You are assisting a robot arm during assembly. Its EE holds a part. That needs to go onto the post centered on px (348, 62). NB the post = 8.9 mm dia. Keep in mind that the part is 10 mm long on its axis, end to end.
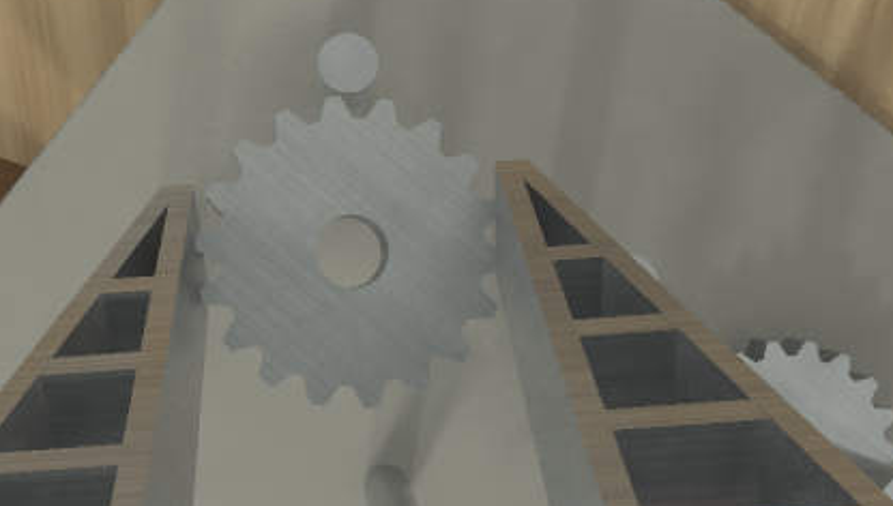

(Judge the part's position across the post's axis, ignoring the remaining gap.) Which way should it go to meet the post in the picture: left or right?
Right
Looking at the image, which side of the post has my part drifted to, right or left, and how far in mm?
Left, 0.6 mm
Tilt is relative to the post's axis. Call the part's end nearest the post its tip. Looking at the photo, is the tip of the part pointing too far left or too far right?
It's pointing too far left.
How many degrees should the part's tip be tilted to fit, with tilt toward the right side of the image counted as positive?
3.4°
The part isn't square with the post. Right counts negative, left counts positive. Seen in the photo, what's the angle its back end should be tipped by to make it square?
3.4°
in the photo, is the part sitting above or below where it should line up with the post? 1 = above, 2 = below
2
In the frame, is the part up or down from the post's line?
It's down from the line in the frame.
